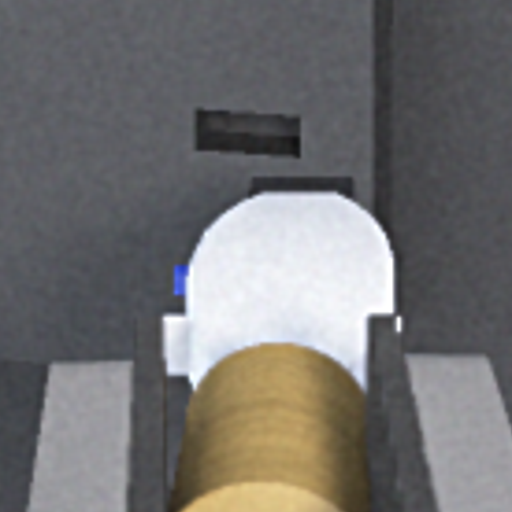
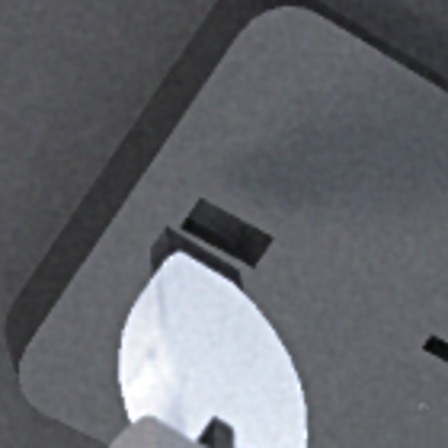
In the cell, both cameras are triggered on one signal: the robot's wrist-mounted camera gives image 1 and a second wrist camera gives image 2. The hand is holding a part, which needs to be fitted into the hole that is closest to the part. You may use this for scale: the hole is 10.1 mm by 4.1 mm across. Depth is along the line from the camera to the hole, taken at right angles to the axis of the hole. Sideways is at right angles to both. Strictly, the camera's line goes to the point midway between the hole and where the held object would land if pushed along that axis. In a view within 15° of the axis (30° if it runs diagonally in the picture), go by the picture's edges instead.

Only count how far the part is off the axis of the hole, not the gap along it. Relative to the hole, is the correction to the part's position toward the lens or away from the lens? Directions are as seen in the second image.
Away from the lens

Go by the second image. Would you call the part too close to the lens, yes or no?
Yes

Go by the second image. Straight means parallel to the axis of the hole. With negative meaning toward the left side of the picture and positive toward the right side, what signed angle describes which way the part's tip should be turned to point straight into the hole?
-8°

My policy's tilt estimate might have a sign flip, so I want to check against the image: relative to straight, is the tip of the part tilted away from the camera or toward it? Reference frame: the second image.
The tip is tilted away from the camera.

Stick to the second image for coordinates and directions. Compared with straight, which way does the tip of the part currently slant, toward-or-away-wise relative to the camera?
Away from the camera

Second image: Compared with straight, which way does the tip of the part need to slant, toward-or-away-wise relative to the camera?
Toward the camera

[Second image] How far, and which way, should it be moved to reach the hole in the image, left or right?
4.2 mm right
